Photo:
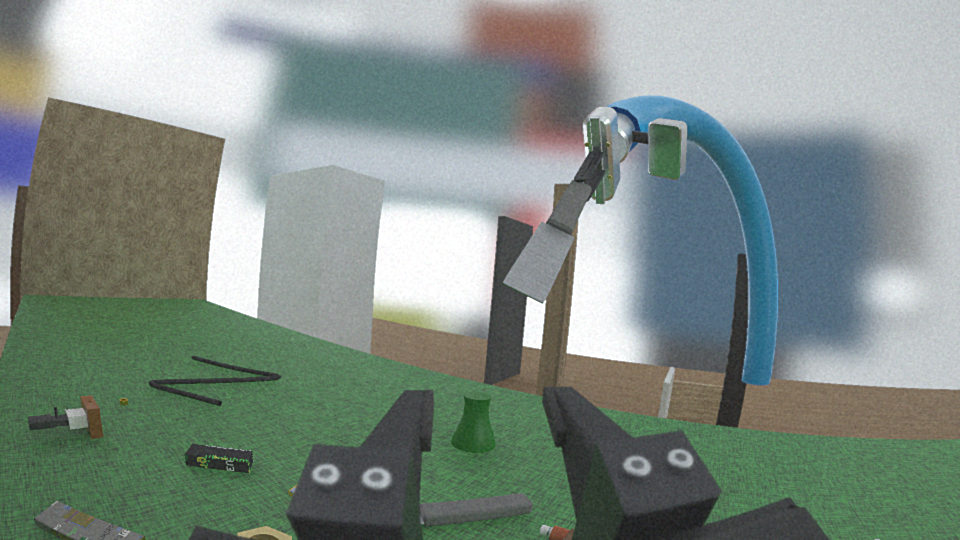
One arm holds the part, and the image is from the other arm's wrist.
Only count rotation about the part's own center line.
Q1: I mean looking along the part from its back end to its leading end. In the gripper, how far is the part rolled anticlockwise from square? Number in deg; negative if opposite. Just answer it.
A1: 26.2
